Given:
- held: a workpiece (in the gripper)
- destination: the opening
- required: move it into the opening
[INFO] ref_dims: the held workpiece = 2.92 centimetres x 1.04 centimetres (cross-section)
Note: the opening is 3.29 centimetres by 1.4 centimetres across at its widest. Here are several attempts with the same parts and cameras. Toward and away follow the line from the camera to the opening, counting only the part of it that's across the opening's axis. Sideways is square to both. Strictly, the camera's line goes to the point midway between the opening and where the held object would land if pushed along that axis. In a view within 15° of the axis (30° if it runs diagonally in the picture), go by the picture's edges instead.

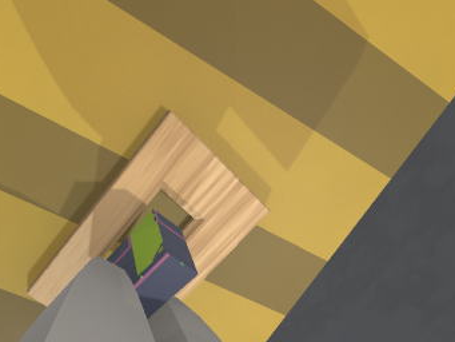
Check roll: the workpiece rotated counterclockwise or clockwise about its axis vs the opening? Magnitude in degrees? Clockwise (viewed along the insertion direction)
counterclockwise, 3°
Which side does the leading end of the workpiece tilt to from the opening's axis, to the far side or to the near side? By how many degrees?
near side, 12°
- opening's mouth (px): (141, 248)

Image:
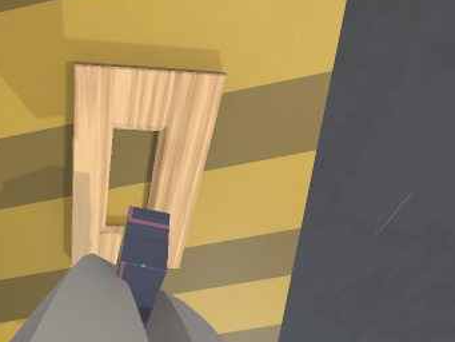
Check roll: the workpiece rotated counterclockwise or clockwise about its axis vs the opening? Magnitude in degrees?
clockwise, 4°
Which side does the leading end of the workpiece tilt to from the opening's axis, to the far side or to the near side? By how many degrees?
near side, 6°
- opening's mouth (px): (130, 184)

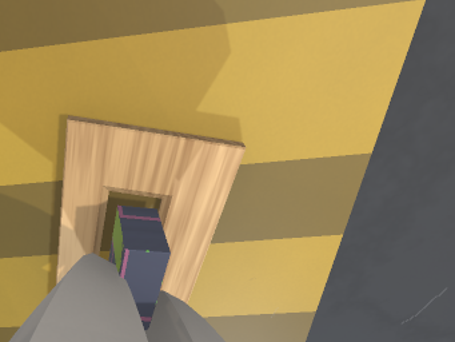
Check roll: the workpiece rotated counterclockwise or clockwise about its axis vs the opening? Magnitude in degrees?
counterclockwise, 1°
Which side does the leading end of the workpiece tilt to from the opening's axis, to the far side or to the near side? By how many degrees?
near side, 1°
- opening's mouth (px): (124, 251)

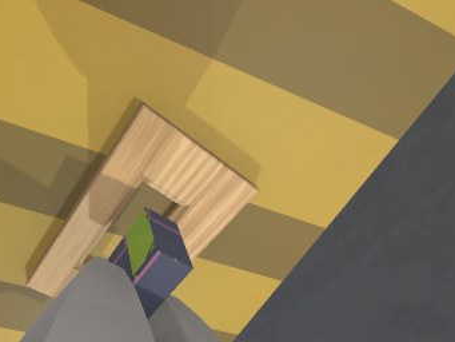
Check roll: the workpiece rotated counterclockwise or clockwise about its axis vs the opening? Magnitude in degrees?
counterclockwise, 3°
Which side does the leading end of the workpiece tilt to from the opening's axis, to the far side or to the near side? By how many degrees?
0°
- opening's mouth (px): (128, 238)

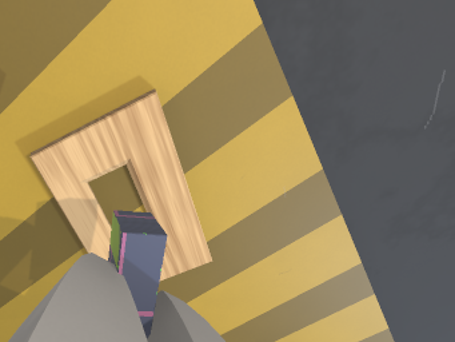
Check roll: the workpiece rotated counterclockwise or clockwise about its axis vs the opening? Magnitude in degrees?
clockwise, 31°
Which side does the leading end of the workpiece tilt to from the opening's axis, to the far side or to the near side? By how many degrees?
far side, 14°
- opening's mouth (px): (126, 216)

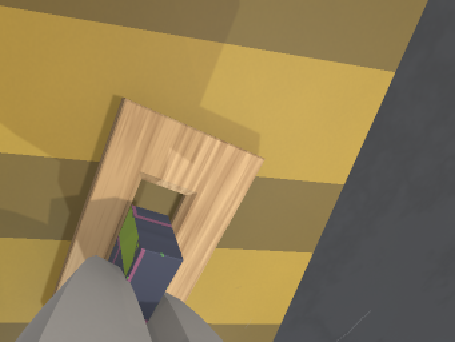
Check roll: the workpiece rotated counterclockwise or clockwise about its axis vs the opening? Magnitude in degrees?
counterclockwise, 3°
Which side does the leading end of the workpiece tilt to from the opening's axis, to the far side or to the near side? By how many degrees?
near side, 5°
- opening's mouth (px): (141, 243)

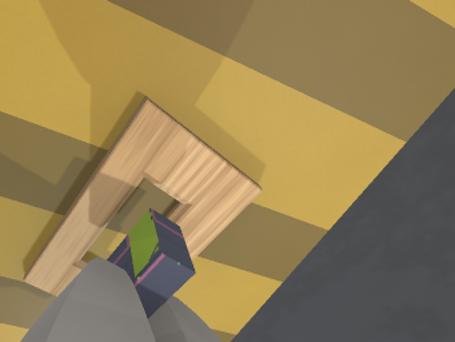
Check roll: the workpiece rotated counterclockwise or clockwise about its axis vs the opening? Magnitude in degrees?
0°
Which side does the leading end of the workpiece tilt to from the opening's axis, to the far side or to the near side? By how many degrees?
0°
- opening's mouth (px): (128, 236)

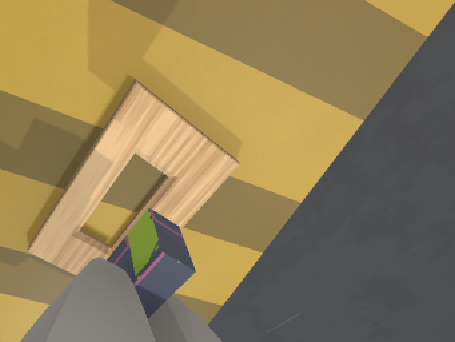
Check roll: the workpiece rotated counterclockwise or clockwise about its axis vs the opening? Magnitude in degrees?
0°
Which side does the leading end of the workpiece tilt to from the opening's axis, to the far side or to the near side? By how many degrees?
0°
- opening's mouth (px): (122, 207)
